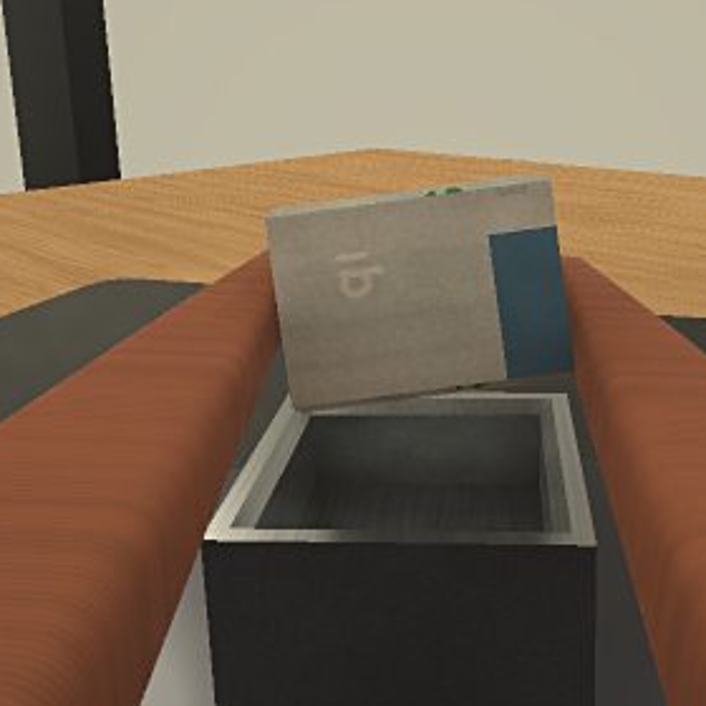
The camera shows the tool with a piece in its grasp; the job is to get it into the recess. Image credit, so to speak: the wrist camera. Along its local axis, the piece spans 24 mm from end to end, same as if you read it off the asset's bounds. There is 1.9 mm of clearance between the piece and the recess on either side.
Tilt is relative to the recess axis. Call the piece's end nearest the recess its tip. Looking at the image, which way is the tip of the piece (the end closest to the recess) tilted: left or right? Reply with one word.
right

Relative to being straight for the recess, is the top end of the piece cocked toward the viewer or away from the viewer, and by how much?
Away from the viewer, 10°

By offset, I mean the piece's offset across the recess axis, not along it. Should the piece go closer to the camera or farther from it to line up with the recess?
Farther

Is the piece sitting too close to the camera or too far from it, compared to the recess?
Too close

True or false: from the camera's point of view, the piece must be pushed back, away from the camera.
True

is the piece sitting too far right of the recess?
yes

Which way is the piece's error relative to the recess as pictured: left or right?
Right
